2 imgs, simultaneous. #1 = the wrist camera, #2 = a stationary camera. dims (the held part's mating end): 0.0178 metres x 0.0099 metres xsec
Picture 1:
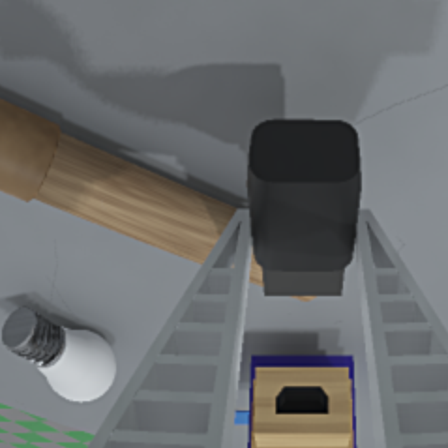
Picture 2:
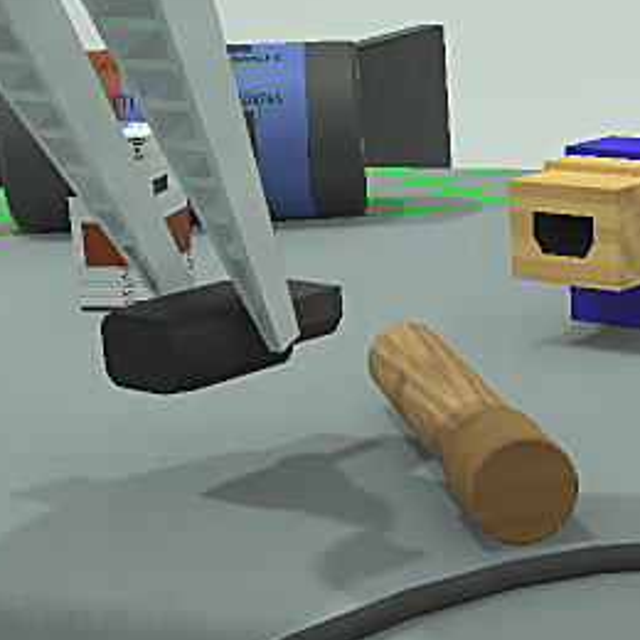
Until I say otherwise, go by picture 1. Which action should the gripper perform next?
It's lined up and straight, so push it straight in.
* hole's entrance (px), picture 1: (302, 400)
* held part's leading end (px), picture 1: (302, 277)
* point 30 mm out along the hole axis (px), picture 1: (302, 367)
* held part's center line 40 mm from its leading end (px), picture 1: (304, 173)
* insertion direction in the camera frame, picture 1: [0.00, 0.63, 0.77]
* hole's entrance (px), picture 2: (563, 235)
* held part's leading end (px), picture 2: (311, 305)
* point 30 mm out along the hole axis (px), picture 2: (484, 257)
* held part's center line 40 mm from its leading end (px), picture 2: (165, 346)
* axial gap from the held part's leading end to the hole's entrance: 86.8 mm
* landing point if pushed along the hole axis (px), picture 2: (563, 235)
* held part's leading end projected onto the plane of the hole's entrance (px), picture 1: (302, 400)
